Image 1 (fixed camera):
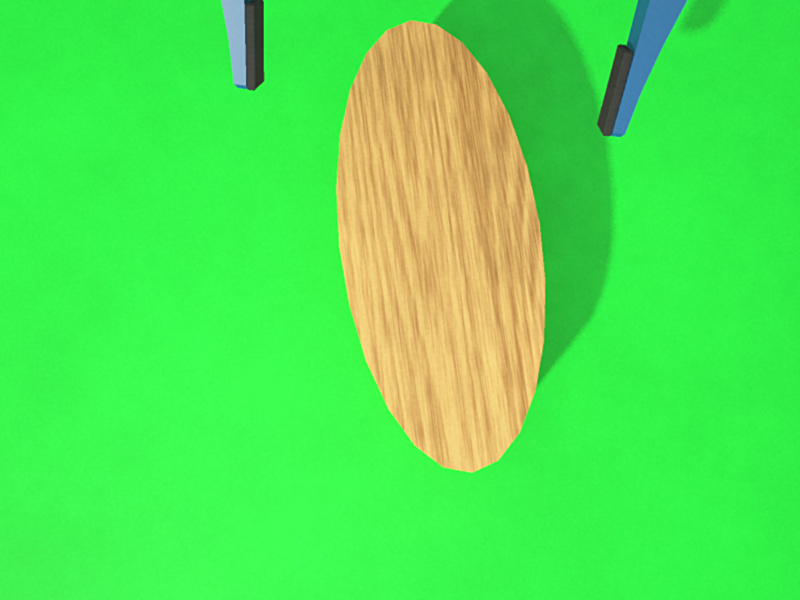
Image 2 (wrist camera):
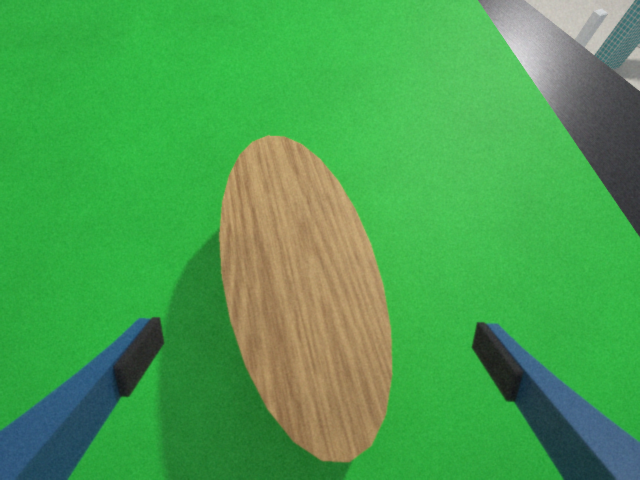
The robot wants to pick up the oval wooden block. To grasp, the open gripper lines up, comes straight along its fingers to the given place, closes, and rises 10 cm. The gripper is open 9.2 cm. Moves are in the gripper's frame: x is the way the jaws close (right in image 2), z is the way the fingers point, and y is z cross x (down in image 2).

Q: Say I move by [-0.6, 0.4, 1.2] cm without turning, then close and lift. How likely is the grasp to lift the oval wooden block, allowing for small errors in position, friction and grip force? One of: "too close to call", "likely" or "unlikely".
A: too close to call

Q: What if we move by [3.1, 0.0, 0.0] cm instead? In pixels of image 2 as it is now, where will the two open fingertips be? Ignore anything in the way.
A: [267, 332] and [575, 336]

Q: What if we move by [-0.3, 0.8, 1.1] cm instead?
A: [170, 330] and [446, 334]
